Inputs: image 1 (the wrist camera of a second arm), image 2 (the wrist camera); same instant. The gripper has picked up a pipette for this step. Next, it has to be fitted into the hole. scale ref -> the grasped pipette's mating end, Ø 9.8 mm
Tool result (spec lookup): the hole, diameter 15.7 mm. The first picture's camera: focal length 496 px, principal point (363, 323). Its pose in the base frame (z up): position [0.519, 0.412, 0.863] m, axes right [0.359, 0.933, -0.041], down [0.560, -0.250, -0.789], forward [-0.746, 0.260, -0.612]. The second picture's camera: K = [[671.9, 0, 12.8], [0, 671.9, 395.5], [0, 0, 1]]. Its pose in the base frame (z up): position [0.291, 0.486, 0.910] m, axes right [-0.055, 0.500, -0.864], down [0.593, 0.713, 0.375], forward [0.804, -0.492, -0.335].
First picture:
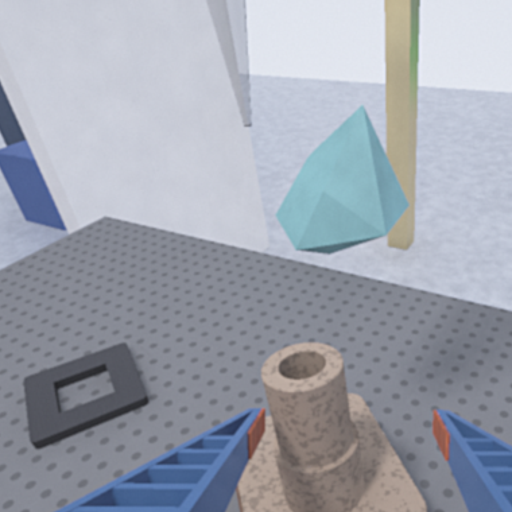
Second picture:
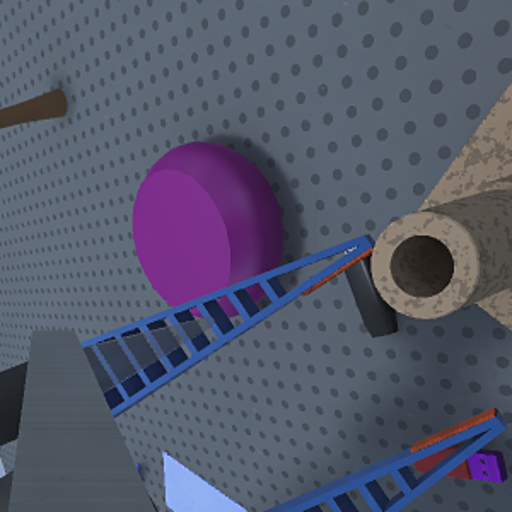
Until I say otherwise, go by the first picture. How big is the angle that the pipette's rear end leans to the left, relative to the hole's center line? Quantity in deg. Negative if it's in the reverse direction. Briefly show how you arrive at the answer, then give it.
Tip at (247, 125)
20 mm back along its center line: (232, 35)
If it were straight, that would be at (230, 35)
The difference has a component of 1.9 px to the right
At about 4.36 px/mm, that's 1.9 / 4.36 = 0.4 mm
Its rear end leans asin(0.4 / 20) = 1° that way, so its tip points to the left
Answer: -1

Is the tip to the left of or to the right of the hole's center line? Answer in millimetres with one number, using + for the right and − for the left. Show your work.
Tip at (247, 125), hole at (302, 364)
Gap along the axis ≈ 72.6 mm
Pushed straight in, it lands at (293, 358)
Its miss has a component of 7.8 px to the left
Scale that way ≈ 3.09 px/mm
Offset = 7.8 / 3.09 = 2.5 mm
Answer: -2.5

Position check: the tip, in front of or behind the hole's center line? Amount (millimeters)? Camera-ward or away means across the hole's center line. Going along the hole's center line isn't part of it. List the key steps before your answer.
The first picture: tip at (247, 125), hole at (302, 364)
The second picture: tip at (211, 321), hole at (420, 266)
Let g be the gap along the axis, d the offset away from the first picture's camera, and s the offset to the right in the first picture
s ≈ -2.5 mm
In the first picture it looks 62.3 mm out along the axis: 0.82 g + 0.57 d + 0.01 s = 62.3
In the second picture it looks 35.6 mm out along the axis: 0.53 g - 0.78 d - 0.34 s = 35.6
Solving: g = 72.7 mm, d = 4.8 mm
Answer: Behind, 4.8 mm

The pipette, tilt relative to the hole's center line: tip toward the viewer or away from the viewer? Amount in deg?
Away, 4°
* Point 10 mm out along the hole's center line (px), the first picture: (297, 338)
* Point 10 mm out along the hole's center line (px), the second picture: (396, 275)
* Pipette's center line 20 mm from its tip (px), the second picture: (131, 354)
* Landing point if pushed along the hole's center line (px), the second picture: (427, 246)
